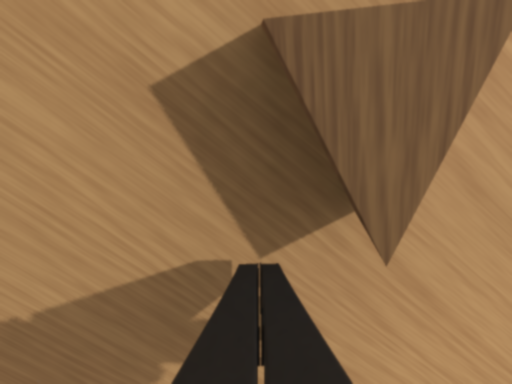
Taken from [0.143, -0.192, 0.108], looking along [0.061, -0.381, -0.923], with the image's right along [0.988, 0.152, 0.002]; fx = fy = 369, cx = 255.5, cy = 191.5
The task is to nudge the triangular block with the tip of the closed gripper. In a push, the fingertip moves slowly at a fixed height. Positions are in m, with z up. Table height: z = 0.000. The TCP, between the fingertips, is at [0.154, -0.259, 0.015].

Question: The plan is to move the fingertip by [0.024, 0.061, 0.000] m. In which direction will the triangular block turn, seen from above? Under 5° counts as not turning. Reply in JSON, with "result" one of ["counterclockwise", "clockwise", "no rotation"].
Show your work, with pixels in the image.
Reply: The push goes from [259, 278] to [392, 83].
In the image, it goes mostly up.
The center of mass is at [370, 97].
The push's line passes right of the center of mass.
Pushing up, right of the center of mass, turns it counterclockwise.
Answer: {"result": "counterclockwise"}

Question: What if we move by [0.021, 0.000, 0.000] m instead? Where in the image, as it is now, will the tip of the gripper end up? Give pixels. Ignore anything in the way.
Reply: [326, 286]

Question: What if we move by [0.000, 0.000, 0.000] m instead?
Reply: [259, 277]

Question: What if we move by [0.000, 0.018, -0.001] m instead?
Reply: [269, 223]

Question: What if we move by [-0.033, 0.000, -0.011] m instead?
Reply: [160, 245]
